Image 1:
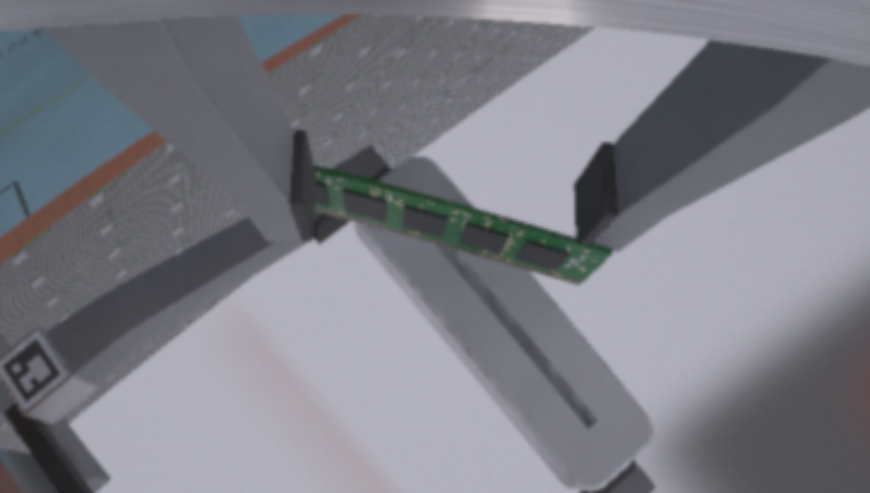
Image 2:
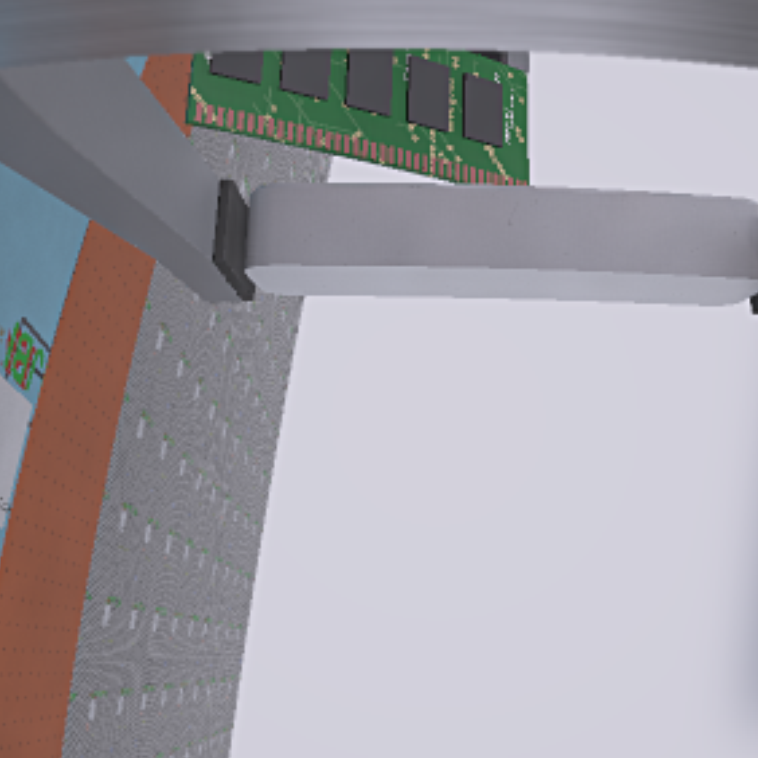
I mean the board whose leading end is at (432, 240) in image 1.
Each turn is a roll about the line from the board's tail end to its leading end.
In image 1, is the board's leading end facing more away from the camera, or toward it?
away
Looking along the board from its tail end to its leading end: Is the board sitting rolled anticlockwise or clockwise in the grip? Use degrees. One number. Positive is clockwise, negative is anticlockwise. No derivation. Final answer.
14.6
